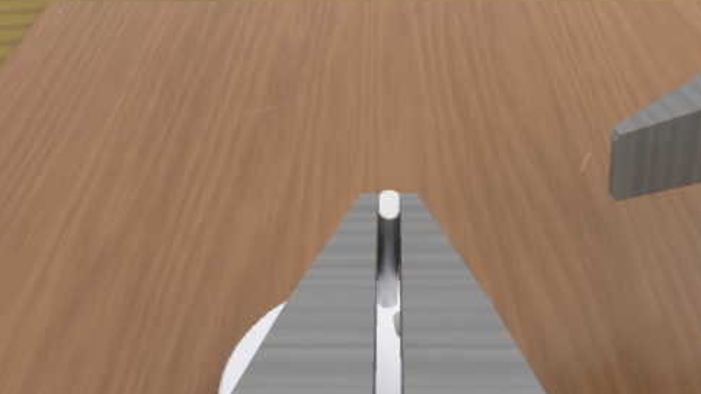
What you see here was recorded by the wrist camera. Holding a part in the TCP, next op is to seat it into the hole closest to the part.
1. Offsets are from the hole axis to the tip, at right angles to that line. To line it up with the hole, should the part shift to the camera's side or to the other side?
the other side
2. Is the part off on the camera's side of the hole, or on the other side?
the camera's side
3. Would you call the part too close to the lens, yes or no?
Yes
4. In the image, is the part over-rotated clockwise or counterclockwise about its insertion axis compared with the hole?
clockwise
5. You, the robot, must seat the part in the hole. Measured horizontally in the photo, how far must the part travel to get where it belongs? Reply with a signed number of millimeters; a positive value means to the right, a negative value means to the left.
+3.7 mm
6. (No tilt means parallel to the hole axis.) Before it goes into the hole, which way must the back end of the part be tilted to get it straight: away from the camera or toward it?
The back end must be tilted 2° away from the camera.
